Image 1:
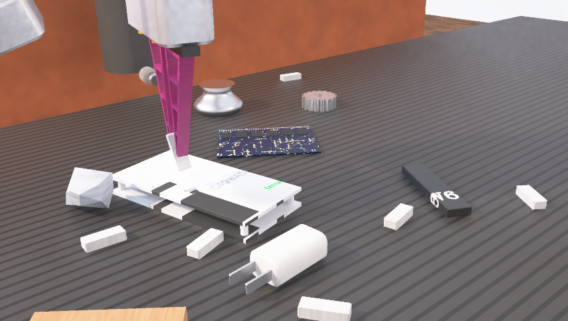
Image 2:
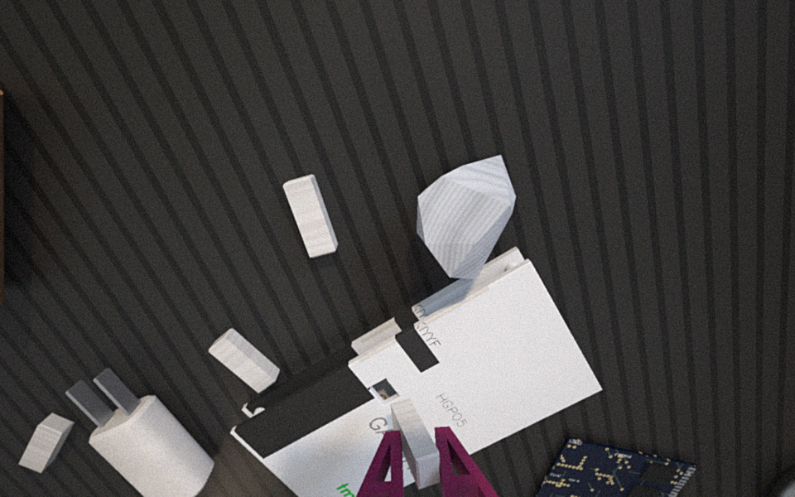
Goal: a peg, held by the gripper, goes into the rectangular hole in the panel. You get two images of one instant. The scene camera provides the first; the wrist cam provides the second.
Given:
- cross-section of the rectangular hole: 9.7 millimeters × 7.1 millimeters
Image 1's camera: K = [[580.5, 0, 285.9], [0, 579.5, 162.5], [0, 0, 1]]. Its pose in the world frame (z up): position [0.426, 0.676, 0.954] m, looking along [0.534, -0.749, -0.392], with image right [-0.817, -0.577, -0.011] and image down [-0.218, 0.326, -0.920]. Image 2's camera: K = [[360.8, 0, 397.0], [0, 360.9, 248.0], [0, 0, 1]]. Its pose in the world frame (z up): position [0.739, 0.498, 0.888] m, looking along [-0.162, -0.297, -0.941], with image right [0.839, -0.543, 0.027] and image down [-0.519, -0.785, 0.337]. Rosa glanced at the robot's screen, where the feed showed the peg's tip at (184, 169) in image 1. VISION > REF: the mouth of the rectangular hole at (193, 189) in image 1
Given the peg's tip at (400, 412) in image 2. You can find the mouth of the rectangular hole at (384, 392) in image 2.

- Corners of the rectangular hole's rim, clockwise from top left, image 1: (185, 190), (194, 185), (202, 188), (192, 193)
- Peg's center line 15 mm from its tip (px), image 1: (177, 148)
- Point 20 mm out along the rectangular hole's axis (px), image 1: (191, 162)
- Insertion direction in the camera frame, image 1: [0.01, 0.92, 0.39]
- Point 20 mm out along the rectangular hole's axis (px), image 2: (384, 438)
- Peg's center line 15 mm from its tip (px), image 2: (415, 443)
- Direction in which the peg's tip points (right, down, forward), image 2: [-0.27, -0.16, 0.95]
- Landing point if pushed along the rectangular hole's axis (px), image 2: (399, 383)
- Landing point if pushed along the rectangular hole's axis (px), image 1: (186, 187)

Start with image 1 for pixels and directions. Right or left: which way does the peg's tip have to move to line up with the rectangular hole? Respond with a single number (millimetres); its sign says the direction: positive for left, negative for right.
-5

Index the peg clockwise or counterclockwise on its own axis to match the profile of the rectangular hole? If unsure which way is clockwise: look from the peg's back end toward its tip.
Counterclockwise

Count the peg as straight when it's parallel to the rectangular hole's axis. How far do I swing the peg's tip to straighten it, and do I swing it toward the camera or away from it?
12°, away from the camera

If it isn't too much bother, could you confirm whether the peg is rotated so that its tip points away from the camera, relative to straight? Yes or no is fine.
No

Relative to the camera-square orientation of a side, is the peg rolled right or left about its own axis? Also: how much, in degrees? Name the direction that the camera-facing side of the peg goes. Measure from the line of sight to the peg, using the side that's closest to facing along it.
Can't tell exactly from this view: probably between 7 degrees left and 28 degrees right. A closer look or another angle would help.

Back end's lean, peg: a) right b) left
b

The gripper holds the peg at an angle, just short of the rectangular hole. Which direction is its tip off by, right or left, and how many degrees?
Right, 13 degrees

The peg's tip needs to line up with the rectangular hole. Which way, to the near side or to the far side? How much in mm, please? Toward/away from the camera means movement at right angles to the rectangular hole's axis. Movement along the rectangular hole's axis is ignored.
5 mm to the near side

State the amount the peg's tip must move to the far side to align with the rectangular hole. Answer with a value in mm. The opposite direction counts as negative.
-5
